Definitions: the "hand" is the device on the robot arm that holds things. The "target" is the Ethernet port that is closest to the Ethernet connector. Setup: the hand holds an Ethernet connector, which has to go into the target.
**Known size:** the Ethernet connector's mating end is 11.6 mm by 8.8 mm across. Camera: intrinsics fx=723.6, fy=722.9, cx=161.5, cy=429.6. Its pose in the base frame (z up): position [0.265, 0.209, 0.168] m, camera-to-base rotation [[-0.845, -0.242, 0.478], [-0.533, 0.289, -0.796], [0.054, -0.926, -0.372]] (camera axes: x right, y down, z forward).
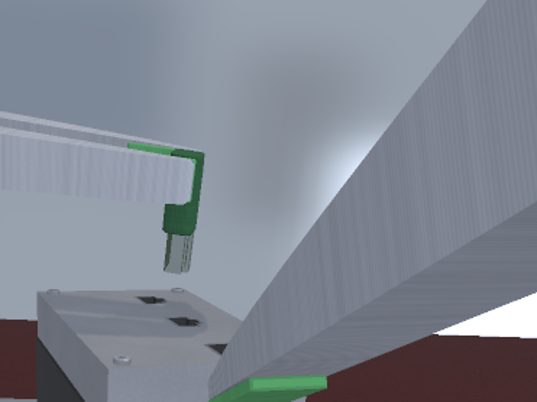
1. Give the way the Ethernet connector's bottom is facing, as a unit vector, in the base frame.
[0.11, -0.09, -0.99]
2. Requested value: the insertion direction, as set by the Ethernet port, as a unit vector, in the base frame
[0.00, 0.00, -1.00]
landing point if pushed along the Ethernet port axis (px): (172, 299)
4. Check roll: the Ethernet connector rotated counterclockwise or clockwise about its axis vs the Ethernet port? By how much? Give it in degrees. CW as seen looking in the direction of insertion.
30° clockwise
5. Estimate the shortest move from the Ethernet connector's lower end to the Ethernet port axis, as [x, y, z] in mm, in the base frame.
[6.0, 7.2, 0.0]
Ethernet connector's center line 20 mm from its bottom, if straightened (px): (177, 215)
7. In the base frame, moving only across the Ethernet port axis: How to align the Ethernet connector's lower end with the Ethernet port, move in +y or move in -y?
+y
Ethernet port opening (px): (150, 300)
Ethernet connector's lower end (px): (174, 269)
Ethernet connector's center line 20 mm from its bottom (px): (180, 217)
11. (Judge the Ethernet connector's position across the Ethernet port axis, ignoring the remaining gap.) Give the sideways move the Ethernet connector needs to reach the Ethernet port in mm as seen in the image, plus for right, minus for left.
-8.8 mm
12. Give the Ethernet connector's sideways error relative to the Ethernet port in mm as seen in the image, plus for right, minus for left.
+8.8 mm
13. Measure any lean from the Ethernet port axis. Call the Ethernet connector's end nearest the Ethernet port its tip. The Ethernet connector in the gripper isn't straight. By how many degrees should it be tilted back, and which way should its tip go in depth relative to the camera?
8°, tip toward the camera
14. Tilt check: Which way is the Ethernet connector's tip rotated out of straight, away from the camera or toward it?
The tip is rotated 8° away from the camera.
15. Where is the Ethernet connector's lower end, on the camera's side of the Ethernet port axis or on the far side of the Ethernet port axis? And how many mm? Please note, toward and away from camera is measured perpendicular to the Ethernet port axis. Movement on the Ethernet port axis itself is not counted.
Can't tell exactly from this view: somewhere between 1.0 mm to the camera's side and 11.0 mm to the far side. A closer look or another angle would help.
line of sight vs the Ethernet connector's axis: 73°
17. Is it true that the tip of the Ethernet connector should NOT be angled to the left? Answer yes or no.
yes
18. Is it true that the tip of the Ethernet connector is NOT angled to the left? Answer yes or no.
no
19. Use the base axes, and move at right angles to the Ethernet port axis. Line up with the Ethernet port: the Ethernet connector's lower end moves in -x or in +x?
+x
